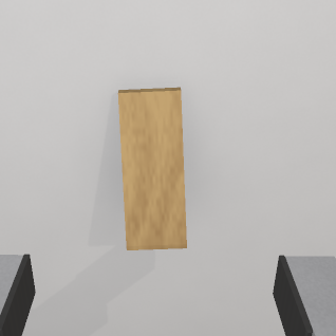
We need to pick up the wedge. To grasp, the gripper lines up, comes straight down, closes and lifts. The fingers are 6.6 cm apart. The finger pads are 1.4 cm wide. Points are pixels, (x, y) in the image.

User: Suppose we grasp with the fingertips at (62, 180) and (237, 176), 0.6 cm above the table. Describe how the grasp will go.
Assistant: It's held firmly, and lifts cleanly.
